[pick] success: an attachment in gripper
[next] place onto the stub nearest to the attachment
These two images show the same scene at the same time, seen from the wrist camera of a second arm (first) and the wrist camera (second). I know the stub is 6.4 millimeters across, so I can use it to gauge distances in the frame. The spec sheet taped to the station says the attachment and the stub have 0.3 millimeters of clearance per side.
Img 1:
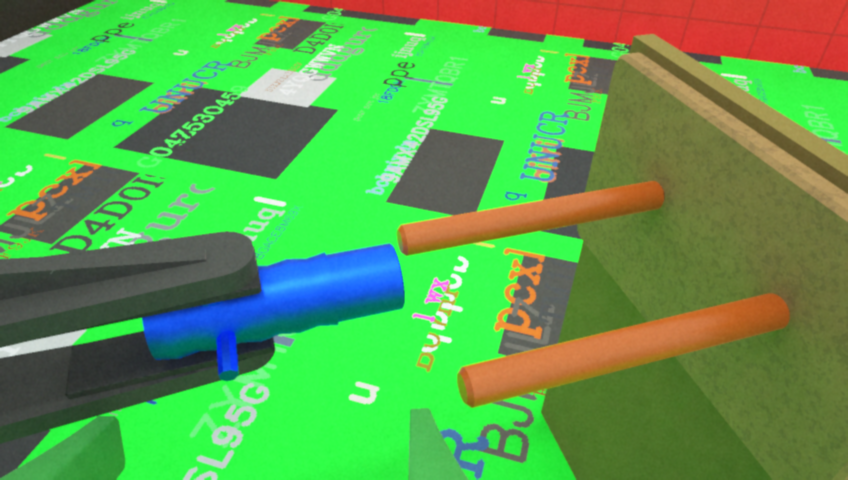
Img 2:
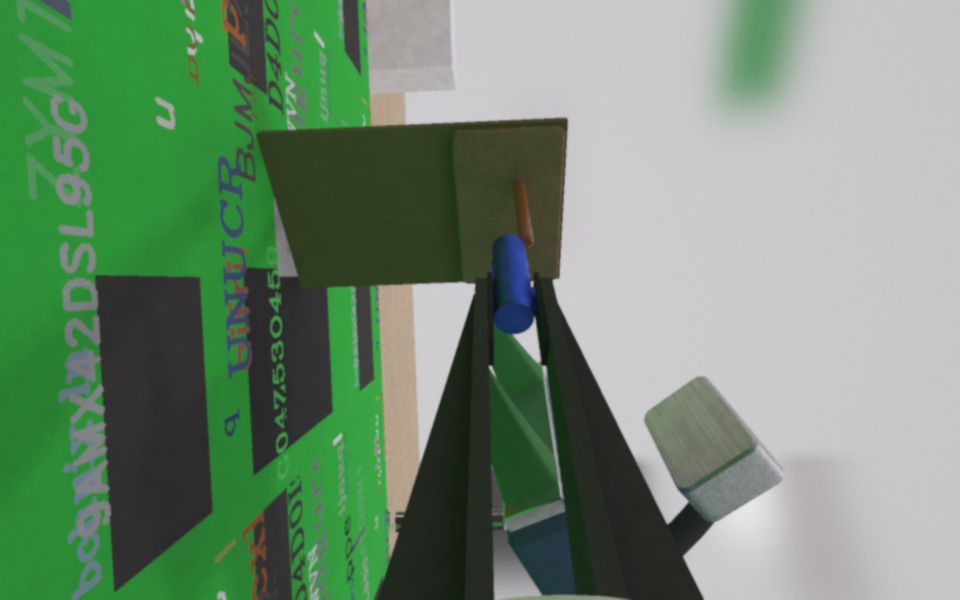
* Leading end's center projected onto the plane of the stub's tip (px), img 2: (507, 247)
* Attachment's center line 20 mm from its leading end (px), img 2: (510, 275)
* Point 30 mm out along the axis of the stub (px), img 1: (243, 269)
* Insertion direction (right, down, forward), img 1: [0.96, -0.17, 0.23]
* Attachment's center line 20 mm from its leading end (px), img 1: (297, 295)
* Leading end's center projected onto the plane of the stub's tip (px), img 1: (402, 274)
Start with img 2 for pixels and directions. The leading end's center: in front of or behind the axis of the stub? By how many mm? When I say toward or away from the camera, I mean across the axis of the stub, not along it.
Behind, 1.0 mm
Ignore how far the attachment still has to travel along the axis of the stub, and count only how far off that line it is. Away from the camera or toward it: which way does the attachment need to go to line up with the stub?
toward
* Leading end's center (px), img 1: (396, 275)
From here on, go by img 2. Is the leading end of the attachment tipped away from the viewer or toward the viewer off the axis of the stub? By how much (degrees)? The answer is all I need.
0.0 degrees
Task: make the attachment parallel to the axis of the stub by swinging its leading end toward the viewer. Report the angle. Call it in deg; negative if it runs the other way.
0.0
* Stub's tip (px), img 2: (526, 243)
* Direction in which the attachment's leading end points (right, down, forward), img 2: [0.00, -0.59, 0.81]
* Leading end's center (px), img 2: (508, 248)
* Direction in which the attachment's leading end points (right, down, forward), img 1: [0.96, -0.17, 0.23]
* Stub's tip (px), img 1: (399, 241)
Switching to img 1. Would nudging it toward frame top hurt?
No
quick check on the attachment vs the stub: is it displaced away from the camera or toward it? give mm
away from the camera, 3.8 mm
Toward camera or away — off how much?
3.8 mm away from the camera.
